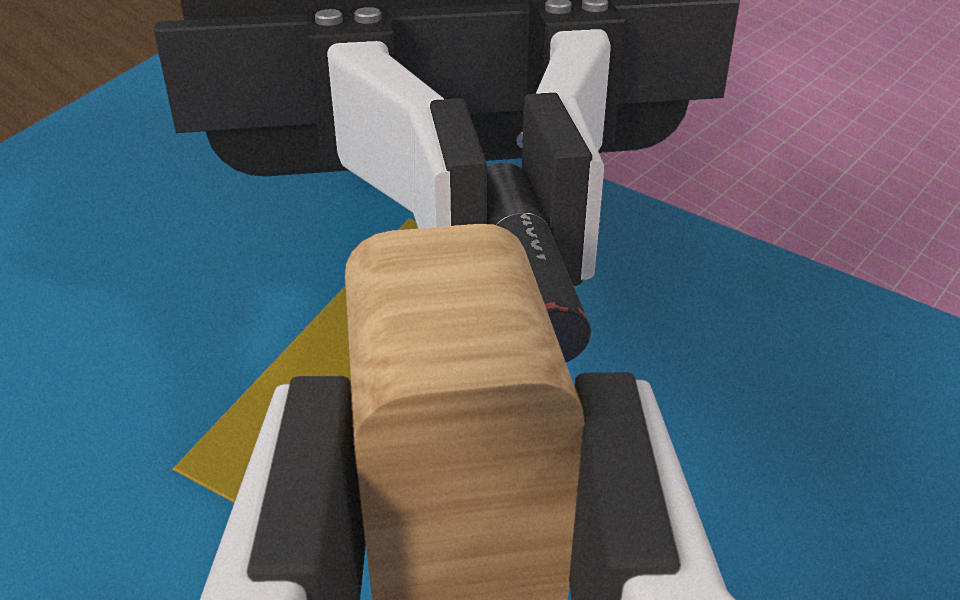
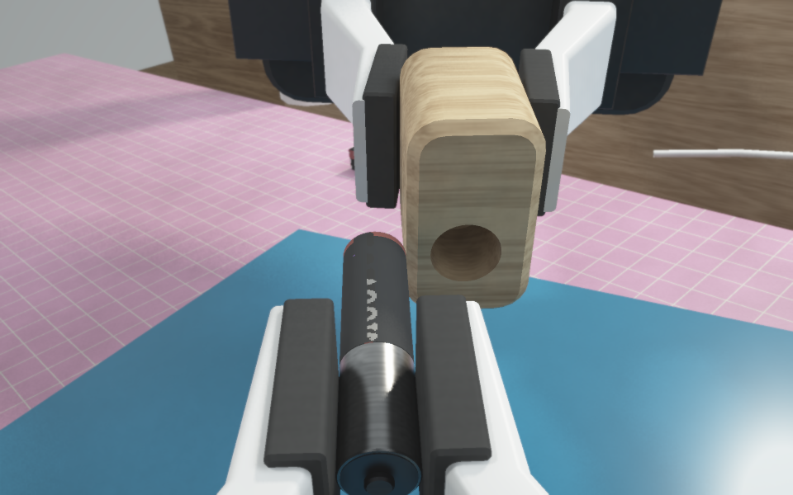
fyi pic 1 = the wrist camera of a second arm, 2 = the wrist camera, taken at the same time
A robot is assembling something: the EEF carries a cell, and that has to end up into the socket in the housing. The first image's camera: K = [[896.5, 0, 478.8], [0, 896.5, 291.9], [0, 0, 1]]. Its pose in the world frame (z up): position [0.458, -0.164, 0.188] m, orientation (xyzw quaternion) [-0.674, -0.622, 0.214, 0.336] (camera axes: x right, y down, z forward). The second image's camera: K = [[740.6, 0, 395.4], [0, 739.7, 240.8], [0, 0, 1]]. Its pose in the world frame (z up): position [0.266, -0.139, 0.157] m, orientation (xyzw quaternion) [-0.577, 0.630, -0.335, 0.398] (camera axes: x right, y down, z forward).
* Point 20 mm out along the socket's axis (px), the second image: [480, 334]

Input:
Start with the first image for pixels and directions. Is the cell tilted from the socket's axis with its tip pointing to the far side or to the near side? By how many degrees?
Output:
0.0°
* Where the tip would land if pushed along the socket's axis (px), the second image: [374, 245]
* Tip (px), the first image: [555, 339]
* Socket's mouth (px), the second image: [466, 253]
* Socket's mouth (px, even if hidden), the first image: [445, 376]
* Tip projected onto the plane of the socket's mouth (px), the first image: [559, 352]
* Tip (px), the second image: [374, 255]
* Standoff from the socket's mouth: 0.28 cm
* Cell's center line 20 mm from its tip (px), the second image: [376, 339]
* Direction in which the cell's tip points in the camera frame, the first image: [0.15, 0.57, -0.80]

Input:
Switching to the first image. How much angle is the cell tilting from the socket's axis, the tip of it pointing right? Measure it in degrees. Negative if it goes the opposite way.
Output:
0.0
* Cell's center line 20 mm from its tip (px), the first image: [527, 261]
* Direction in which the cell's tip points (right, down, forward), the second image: [-0.04, -0.59, 0.80]

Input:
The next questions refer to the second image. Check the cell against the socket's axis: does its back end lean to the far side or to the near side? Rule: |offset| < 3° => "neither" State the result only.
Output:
neither

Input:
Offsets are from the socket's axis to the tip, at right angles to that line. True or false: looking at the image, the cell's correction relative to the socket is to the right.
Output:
True

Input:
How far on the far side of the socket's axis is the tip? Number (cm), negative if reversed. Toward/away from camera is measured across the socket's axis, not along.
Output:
-0.38

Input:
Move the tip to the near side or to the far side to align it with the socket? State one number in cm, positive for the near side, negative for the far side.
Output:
-0.38
